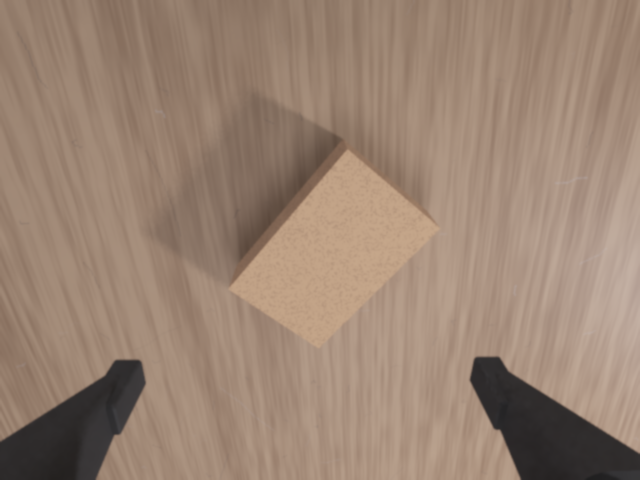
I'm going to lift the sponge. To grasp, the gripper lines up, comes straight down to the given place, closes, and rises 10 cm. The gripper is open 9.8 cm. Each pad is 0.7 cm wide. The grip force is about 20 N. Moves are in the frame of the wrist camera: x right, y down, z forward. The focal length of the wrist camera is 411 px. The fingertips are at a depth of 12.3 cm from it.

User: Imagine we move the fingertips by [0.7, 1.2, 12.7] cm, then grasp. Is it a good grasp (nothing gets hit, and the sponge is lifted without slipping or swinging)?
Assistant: No.

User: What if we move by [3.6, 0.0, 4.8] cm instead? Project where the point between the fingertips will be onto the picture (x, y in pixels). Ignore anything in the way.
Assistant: [399, 333]

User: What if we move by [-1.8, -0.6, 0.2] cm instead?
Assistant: [250, 350]
